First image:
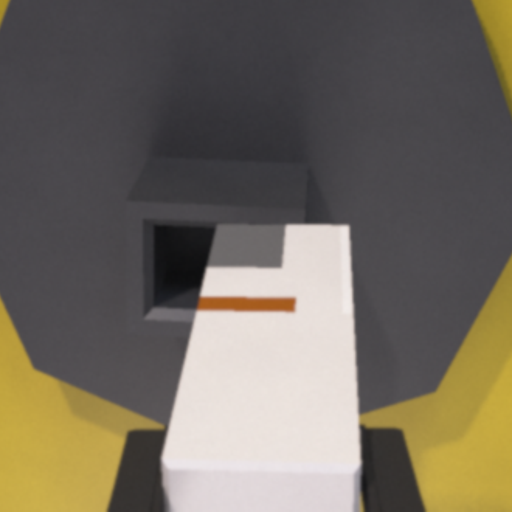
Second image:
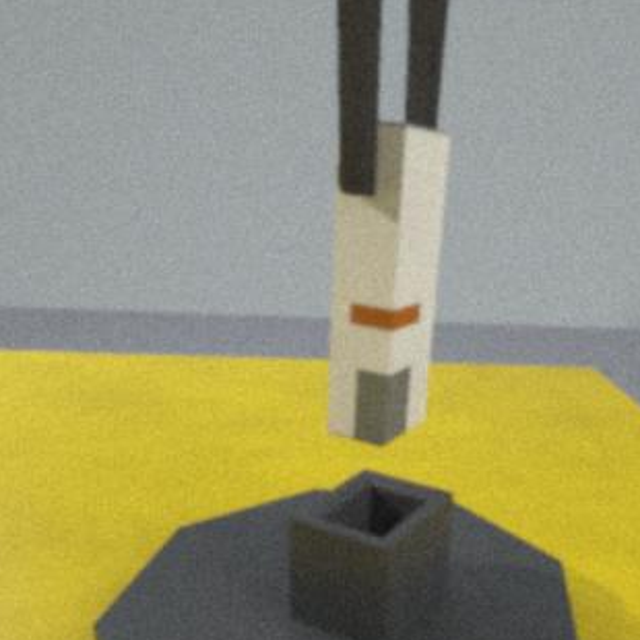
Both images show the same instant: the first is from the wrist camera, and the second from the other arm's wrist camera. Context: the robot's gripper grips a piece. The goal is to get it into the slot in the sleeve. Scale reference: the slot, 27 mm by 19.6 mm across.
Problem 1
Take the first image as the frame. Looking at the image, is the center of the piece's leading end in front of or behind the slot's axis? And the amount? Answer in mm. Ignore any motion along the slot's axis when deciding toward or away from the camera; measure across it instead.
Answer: 11.3 mm in front
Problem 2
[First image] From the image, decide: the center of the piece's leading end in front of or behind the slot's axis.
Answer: in front
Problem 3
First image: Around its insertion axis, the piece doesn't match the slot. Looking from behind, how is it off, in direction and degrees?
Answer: Counter-clockwise by 2°
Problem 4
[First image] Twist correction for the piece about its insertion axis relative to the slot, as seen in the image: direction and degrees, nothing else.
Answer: clockwise 2°
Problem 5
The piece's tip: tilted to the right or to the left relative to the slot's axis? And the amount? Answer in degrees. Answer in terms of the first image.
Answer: 1° left
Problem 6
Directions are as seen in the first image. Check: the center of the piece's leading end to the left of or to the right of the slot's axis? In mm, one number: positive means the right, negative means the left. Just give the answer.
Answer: 13.9
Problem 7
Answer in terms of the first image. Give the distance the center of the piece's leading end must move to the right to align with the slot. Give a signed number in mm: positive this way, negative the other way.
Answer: -13.9
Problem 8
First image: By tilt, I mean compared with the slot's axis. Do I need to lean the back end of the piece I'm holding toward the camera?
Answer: Yes.
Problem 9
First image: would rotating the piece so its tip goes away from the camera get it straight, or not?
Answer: yes
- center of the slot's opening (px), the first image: (213, 273)
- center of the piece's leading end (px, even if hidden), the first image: (283, 266)
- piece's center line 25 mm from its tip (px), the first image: (278, 324)
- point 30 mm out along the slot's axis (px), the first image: (198, 334)
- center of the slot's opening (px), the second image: (375, 504)
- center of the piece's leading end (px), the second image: (377, 428)
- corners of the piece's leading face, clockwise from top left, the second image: (331, 433), (372, 411), (419, 423), (382, 447)
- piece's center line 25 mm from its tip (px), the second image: (382, 346)
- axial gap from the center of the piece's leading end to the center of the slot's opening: 16.2 mm
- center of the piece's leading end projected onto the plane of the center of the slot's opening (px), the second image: (375, 477)
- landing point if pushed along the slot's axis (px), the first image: (286, 237)
